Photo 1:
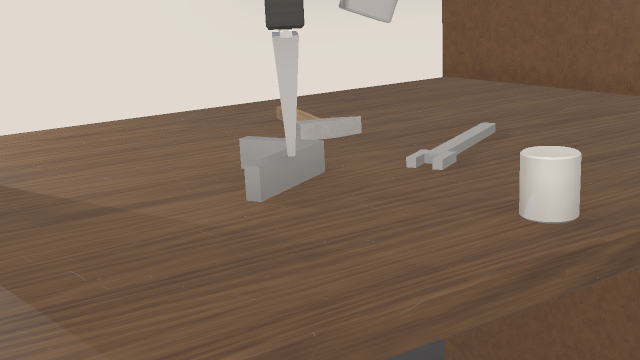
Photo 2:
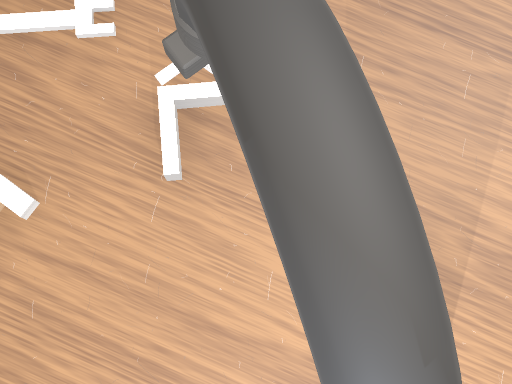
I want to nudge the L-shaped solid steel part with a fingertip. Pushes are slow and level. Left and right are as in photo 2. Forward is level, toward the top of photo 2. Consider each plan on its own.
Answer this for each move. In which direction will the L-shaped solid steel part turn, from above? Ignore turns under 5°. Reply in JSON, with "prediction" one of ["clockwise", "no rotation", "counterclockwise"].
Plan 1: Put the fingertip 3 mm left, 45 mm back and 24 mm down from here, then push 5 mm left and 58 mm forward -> {"prediction": "counterclockwise"}
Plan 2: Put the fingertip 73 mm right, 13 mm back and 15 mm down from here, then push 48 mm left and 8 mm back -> {"prediction": "no rotation"}
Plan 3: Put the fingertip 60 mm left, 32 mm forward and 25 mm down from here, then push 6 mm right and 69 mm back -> {"prediction": "counterclockwise"}
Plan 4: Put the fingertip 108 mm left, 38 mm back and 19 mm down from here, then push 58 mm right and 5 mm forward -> {"prediction": "no rotation"}
